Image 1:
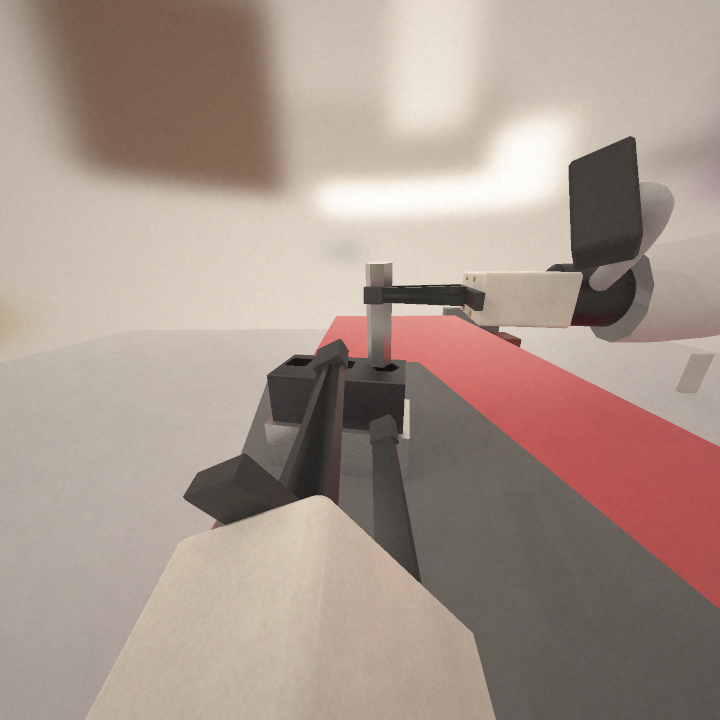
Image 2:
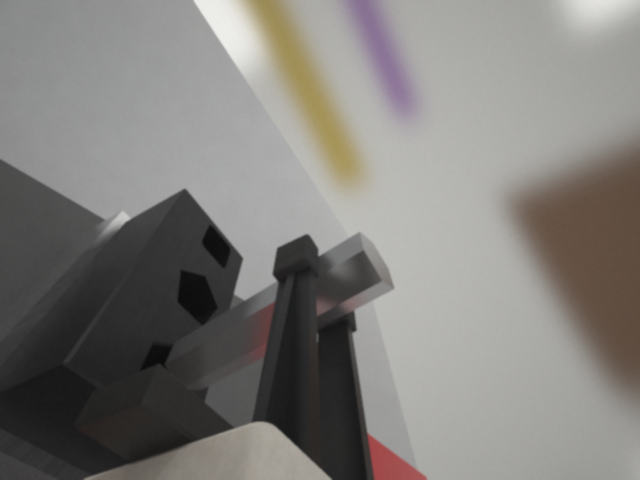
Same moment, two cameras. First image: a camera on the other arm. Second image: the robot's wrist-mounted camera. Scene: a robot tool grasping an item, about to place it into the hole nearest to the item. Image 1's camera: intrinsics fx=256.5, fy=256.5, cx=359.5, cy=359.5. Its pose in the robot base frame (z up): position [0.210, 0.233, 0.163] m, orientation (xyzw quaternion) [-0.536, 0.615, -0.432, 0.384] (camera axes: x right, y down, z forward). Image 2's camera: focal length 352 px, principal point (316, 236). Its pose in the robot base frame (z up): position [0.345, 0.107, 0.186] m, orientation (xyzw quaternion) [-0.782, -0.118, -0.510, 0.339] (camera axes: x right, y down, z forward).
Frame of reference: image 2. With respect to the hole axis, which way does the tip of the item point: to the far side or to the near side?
Far side
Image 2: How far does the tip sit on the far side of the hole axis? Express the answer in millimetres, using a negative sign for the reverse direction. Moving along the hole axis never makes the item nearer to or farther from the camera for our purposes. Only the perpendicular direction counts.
11.2
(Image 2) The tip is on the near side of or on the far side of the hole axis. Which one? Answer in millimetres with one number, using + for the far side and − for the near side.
11.2
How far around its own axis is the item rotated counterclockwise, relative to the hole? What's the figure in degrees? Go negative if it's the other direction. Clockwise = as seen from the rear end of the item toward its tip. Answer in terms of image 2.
-2
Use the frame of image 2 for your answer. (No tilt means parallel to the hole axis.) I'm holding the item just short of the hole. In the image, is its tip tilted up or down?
Down
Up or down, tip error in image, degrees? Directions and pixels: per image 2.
Down 6°
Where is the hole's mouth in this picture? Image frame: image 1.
(385, 366)
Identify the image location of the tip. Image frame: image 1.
(379, 362)
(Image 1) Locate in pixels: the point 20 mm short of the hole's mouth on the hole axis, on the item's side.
(386, 348)
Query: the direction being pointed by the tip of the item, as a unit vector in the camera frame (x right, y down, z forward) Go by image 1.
[0.04, 0.89, 0.45]
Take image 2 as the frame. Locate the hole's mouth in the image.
(167, 372)
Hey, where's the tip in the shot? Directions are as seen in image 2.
(187, 366)
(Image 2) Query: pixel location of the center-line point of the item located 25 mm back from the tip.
(227, 344)
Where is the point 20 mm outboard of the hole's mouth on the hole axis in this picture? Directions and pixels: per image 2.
(204, 357)
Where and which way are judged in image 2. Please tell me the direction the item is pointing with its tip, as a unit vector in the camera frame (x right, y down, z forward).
[-0.81, 0.50, 0.31]
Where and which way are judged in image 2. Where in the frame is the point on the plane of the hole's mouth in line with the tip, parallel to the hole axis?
(185, 367)
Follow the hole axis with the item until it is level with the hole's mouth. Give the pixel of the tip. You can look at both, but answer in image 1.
(379, 363)
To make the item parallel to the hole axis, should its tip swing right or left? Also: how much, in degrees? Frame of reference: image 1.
1° left
